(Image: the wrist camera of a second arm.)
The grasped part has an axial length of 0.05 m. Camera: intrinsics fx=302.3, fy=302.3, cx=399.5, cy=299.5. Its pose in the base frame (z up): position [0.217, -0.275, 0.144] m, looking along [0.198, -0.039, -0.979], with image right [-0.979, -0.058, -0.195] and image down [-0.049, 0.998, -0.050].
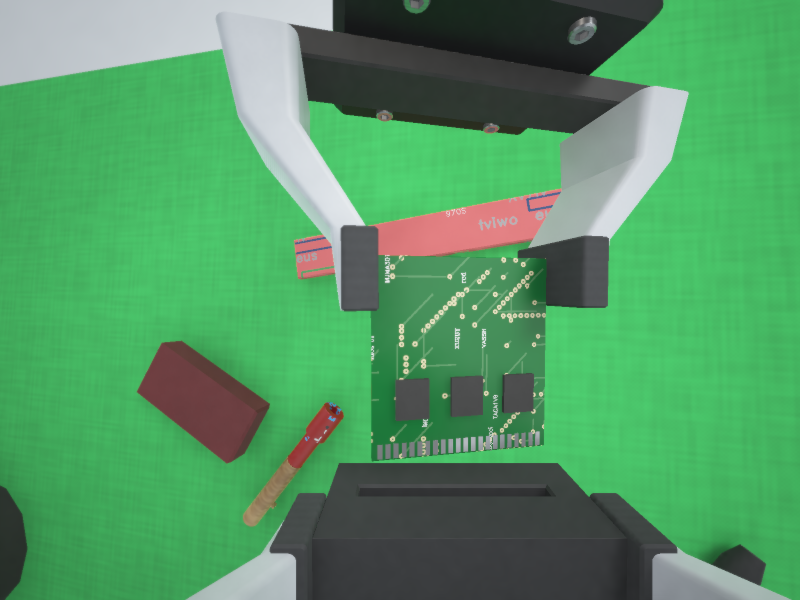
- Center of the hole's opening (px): (453, 489)
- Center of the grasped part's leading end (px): (460, 451)
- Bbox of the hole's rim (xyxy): [357, 485, 552, 494]
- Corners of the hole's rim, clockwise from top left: (359, 485), (545, 485), (552, 494), (357, 494)
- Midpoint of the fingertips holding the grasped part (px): (463, 306)
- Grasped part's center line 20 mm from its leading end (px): (461, 374)
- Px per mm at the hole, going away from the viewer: 2.6
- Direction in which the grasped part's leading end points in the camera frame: [0.00, 1.00, 0.03]
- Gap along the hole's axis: 8.6 mm
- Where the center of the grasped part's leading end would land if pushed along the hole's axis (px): (460, 484)

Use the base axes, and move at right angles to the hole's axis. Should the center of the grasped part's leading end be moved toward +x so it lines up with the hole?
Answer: Yes

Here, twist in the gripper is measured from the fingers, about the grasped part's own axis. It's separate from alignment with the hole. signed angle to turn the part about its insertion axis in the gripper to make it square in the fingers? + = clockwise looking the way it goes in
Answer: -2°

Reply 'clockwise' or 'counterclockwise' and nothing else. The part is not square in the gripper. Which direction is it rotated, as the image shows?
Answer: clockwise

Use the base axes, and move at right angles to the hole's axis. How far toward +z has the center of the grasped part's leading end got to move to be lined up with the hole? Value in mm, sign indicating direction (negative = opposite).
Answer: 2.4

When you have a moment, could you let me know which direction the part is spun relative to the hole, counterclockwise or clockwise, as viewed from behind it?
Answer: Counterclockwise

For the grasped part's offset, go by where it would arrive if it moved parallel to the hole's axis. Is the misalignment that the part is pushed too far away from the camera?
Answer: Yes

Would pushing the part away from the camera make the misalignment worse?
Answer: Yes

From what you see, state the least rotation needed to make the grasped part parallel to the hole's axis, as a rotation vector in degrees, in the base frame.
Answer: [0, 0, 0]

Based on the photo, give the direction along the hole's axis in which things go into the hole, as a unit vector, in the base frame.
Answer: [-0.04, 1.00, -0.08]

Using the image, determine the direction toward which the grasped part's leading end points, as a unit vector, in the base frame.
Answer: [-0.04, 1.00, -0.08]
